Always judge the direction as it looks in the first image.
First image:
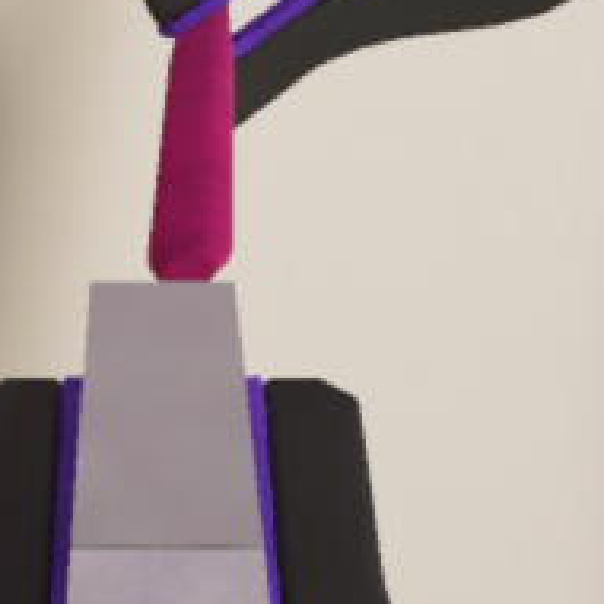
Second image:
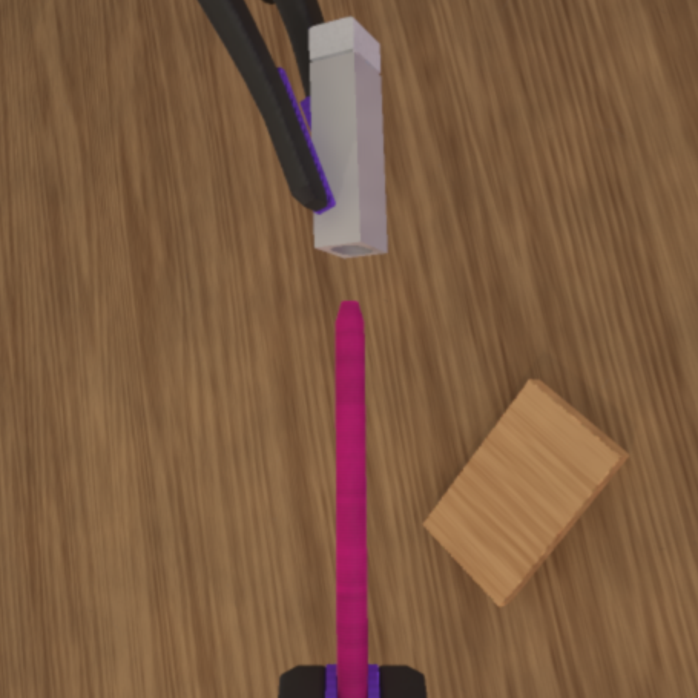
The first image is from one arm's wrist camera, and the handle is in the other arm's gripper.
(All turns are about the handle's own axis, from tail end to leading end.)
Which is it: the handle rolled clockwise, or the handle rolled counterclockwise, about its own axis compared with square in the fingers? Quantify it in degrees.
0.0°
